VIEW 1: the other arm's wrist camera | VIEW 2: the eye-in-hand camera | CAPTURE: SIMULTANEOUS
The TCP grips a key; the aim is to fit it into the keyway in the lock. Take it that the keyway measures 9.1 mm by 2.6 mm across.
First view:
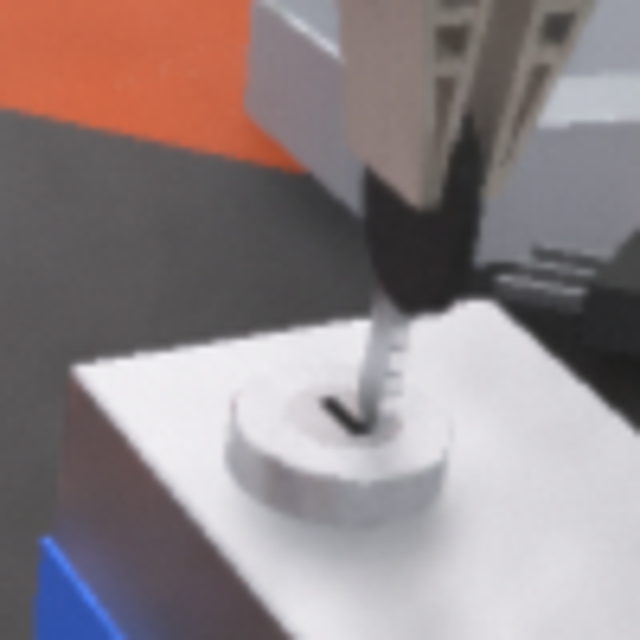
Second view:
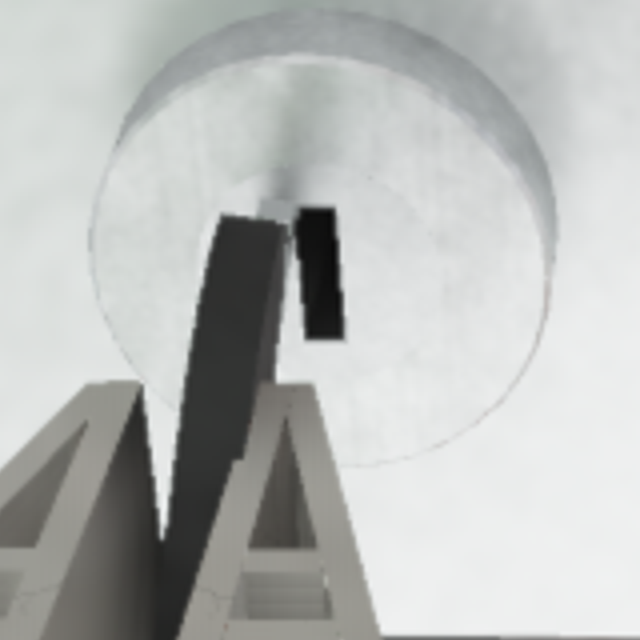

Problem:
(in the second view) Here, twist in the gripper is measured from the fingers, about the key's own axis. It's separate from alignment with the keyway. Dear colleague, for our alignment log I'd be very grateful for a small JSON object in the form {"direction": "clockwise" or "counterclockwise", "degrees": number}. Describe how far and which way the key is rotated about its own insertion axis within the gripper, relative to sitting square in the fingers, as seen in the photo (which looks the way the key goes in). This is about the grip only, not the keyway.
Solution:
{"direction": "clockwise", "degrees": 10}
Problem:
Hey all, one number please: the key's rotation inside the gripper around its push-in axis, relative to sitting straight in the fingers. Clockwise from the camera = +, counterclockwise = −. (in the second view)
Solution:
10°
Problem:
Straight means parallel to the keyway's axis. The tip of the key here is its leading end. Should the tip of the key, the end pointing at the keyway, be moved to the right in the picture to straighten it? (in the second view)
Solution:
Yes
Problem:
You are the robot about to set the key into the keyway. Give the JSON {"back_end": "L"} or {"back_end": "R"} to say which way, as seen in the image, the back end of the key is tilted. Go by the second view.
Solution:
{"back_end": "R"}
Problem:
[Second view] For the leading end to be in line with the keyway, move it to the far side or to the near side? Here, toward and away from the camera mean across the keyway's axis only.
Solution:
far side
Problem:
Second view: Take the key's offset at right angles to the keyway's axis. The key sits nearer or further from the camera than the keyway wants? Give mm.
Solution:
Nearer, 2.8 mm.
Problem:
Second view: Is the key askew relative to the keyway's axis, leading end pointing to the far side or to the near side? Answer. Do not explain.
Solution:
far side
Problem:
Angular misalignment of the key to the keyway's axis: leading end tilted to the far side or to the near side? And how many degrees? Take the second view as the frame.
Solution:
far side, 3°
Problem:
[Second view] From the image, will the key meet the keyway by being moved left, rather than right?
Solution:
No
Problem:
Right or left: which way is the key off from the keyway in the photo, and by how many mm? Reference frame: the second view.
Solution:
Left, 3.1 mm
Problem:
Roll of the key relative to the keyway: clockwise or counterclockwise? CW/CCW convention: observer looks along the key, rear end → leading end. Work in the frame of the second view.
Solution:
clockwise
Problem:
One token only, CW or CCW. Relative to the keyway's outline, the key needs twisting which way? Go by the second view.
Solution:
CCW
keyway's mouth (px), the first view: (343, 416)
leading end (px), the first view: (373, 427)
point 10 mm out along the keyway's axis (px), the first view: (358, 344)
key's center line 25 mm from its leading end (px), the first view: (410, 244)
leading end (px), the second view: (278, 221)
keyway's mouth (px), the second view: (320, 274)
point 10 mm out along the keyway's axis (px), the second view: (299, 357)
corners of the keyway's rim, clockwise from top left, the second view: (292, 205), (336, 205), (347, 341), (304, 341)
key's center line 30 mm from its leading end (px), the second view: (223, 477)
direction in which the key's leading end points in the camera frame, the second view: [-0.04, -0.55, 0.83]
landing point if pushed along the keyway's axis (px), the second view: (279, 219)
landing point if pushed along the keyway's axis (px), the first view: (372, 429)
